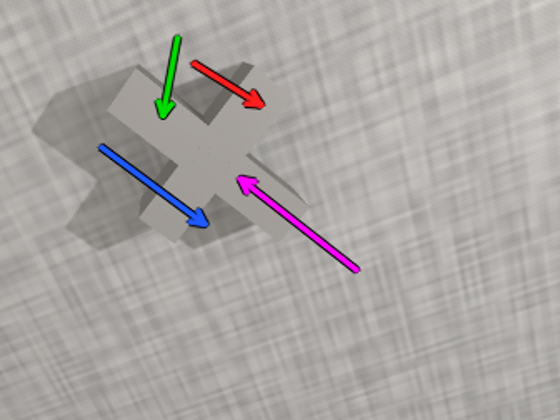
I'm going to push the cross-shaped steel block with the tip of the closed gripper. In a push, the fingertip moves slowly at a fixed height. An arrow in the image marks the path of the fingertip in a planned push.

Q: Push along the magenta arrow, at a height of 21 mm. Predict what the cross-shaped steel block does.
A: It slides along with almost no turn.
